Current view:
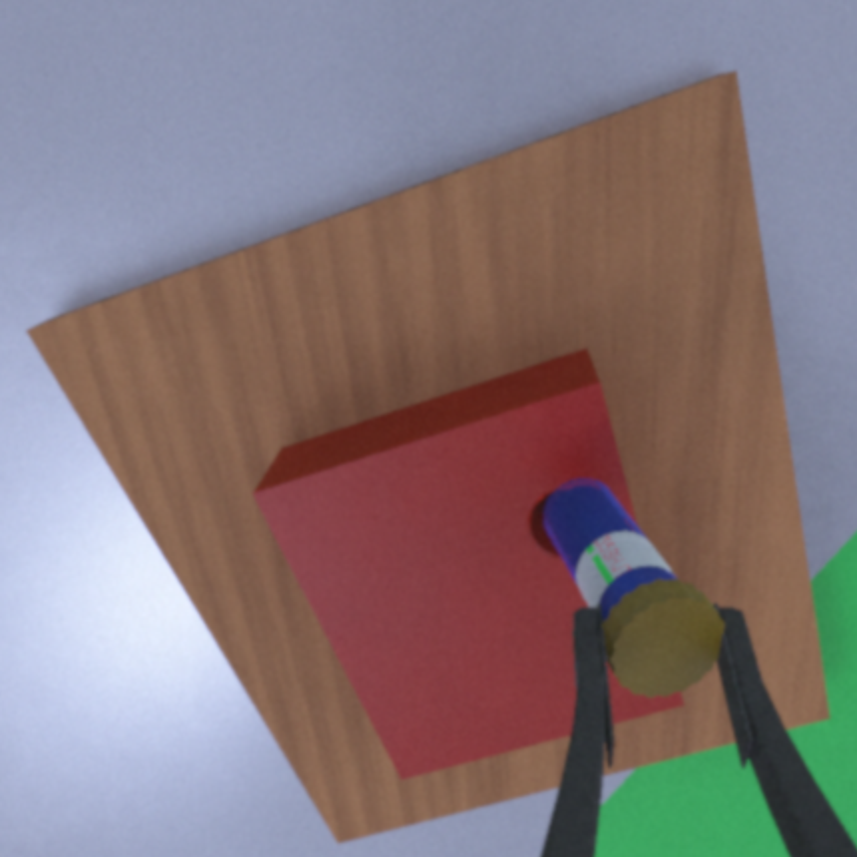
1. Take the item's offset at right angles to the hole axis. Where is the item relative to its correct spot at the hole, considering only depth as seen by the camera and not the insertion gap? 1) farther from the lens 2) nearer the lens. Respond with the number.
2
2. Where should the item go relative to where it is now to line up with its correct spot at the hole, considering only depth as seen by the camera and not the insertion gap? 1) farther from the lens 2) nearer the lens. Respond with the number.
1
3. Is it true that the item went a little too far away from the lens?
No
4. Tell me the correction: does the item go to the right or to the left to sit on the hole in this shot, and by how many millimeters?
To the left, 3 millimeters
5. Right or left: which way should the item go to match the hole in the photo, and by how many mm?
Left, 3 mm
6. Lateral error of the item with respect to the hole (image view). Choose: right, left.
Right
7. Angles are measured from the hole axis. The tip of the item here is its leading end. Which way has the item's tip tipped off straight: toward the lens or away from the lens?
Toward the lens, by 4.4°.
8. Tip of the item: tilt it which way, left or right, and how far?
10.8° to the right
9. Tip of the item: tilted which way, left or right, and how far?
10.8° to the left
